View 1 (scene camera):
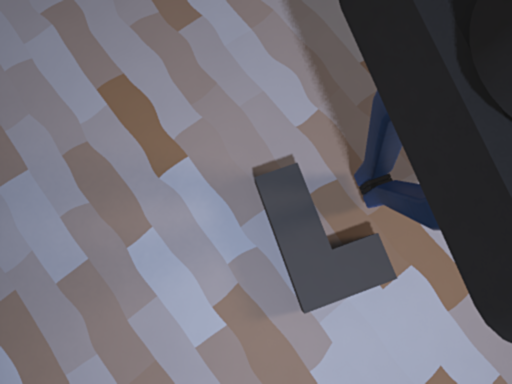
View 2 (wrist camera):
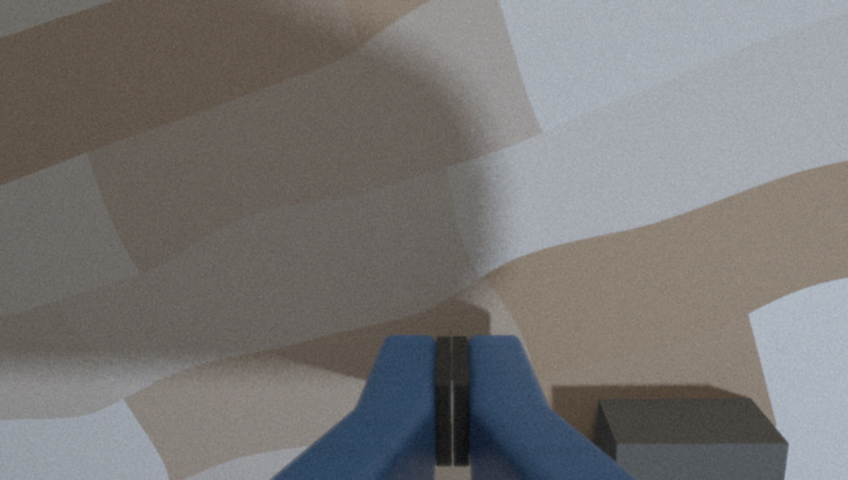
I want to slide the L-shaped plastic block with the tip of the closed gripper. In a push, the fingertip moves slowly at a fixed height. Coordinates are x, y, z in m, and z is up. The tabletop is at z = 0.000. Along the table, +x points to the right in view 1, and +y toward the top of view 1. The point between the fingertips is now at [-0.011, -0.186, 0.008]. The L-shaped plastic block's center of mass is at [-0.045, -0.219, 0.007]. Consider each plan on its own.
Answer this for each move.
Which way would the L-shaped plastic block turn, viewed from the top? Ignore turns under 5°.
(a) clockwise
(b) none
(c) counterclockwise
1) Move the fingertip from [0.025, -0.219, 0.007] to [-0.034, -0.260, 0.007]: a
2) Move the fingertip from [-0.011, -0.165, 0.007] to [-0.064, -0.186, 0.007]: c
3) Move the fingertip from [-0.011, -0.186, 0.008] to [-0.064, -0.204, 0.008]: c
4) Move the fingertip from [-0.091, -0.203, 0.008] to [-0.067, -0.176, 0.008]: a
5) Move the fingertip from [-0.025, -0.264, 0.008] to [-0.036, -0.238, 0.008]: b
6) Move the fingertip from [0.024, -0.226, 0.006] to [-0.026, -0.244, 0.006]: a
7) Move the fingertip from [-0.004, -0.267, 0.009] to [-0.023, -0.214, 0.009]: c
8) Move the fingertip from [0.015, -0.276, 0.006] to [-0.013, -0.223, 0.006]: c
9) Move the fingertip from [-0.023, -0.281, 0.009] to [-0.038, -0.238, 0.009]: b
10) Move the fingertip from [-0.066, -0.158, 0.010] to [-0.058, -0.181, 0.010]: b
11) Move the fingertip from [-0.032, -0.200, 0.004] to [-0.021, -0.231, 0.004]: a
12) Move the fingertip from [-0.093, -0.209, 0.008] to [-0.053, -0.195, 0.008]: a
